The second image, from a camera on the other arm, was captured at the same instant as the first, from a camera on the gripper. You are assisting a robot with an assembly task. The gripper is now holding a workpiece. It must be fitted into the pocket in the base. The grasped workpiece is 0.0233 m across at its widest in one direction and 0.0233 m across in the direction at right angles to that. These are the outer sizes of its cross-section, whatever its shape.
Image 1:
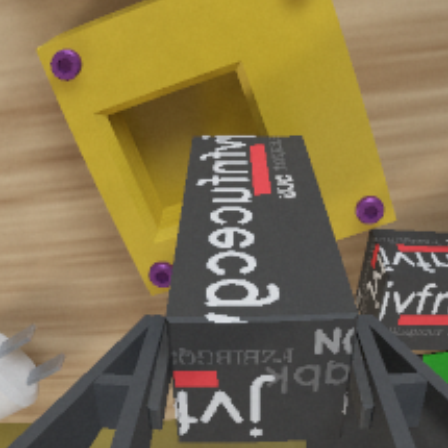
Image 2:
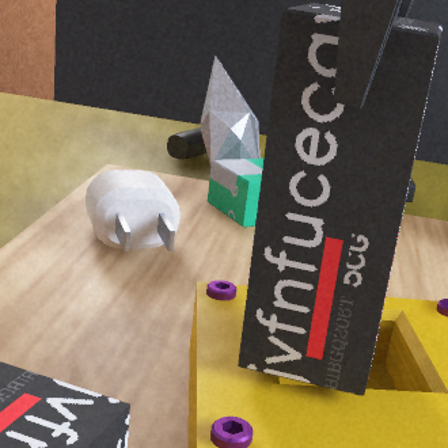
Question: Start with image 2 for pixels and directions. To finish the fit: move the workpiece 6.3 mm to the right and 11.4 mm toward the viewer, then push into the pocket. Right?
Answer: No. That move goes the wrong way. Turn the workpiece 19 deg anticlockwise, as seen from its rear end. Move the workpiece 6.3 mm to the right and 11.4 mm away from the viewer. Then slide it straight in.
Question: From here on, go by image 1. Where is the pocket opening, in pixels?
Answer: (194, 158)
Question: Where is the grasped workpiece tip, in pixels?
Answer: (247, 185)
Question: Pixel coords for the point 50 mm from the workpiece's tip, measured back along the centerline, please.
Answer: (257, 329)
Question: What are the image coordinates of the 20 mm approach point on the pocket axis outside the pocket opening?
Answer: (187, 197)
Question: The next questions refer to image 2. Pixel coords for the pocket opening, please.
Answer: (345, 342)
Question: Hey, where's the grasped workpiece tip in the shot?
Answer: (311, 351)
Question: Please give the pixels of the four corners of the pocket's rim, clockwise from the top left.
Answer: (267, 303), (396, 313), (436, 387), (282, 378)
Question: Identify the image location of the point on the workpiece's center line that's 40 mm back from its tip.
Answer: (346, 152)
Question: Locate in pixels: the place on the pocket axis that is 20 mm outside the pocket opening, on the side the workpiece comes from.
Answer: (363, 254)
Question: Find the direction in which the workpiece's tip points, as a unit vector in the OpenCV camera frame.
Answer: [-0.14, 0.91, 0.39]
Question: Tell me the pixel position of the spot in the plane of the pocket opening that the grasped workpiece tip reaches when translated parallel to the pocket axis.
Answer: (309, 363)
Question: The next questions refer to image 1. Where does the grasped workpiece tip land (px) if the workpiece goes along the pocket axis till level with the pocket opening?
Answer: (247, 180)
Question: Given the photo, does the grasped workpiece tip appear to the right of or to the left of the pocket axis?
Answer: Right
